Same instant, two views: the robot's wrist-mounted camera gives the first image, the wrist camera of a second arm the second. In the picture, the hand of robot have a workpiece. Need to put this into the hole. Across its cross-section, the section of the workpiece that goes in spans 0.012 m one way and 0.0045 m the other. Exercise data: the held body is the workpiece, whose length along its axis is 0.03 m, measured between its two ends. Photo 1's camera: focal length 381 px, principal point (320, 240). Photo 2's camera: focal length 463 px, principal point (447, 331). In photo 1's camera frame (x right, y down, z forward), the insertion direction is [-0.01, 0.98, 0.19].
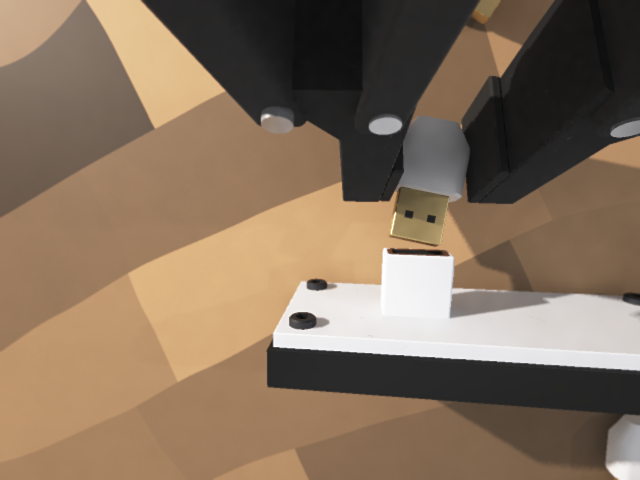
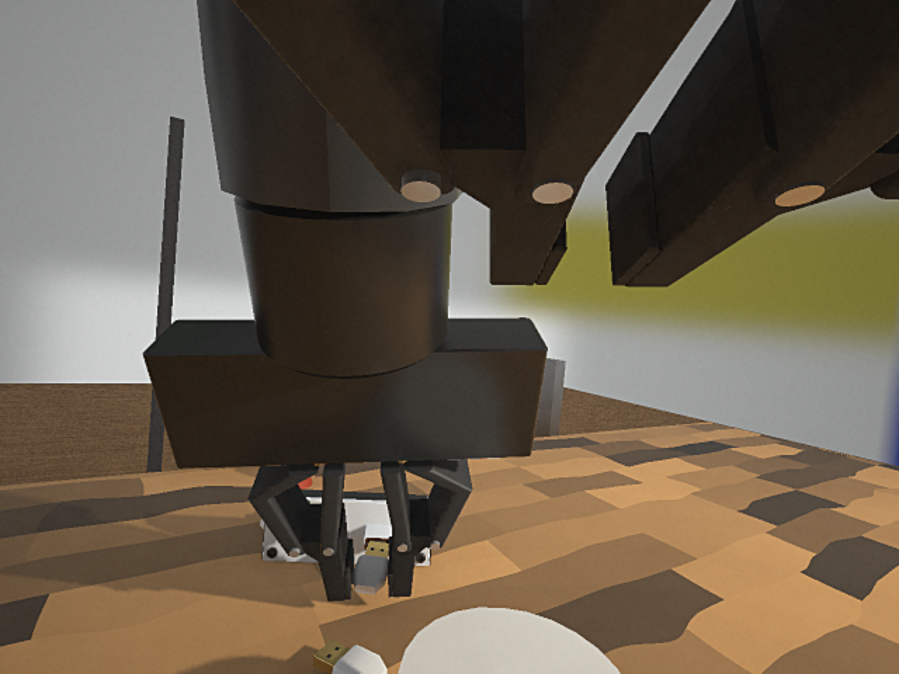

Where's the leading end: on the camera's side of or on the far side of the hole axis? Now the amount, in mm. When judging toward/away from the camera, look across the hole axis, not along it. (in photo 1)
camera's side, 1.1 mm

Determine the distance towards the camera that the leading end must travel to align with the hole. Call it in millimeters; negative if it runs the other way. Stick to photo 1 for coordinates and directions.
-1.1

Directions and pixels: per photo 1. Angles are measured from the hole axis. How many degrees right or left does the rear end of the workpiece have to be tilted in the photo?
7.4° left.

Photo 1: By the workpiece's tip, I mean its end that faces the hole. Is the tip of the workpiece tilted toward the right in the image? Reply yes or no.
no

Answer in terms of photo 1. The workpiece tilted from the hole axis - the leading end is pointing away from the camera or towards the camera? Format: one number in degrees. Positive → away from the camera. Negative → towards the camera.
-18.5

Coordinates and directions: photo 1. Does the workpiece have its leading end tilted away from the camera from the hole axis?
no
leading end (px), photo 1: (413, 241)
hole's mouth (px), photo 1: (417, 252)
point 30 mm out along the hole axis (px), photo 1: (425, 124)
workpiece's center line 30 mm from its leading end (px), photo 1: (436, 123)
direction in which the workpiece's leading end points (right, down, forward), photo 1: [-0.22, 0.97, -0.09]
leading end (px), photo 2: (379, 545)
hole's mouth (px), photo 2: (377, 544)
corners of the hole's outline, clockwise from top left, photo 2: (367, 539), (388, 540), (388, 548), (366, 547)
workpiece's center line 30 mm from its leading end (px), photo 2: (365, 589)
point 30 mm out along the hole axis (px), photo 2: (374, 573)
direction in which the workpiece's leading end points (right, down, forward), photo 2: [0.11, -0.32, 0.94]
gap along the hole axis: 2.9 mm
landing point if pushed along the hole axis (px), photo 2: (379, 542)
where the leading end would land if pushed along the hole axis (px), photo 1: (412, 252)

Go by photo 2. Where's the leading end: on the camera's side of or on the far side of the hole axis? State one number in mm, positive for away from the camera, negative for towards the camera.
-1.0

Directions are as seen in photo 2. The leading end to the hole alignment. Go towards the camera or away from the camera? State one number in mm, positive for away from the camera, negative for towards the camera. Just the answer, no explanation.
+1.0
